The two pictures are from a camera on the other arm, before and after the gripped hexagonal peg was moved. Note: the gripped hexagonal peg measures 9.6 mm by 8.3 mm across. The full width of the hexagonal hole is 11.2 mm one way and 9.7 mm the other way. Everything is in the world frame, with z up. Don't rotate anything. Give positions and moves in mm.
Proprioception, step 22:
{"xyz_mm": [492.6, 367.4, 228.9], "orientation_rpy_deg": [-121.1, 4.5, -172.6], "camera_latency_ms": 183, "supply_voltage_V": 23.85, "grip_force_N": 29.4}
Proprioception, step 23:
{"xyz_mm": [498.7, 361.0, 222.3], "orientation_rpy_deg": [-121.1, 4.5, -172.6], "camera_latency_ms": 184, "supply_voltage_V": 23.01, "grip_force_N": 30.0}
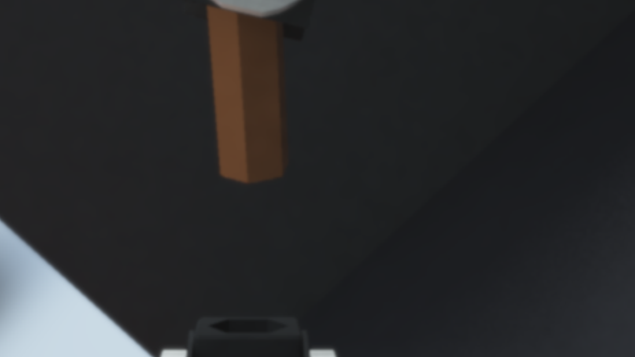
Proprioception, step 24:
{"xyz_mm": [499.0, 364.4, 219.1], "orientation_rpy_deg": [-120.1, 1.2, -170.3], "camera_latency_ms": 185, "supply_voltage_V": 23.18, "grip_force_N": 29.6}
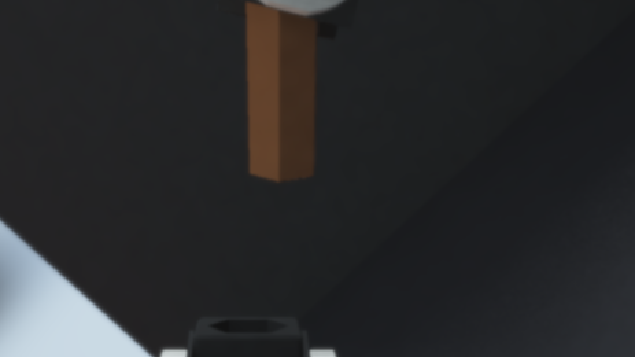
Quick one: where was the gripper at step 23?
[498.7, 361.0, 222.3]
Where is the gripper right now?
[499.0, 364.4, 219.1]
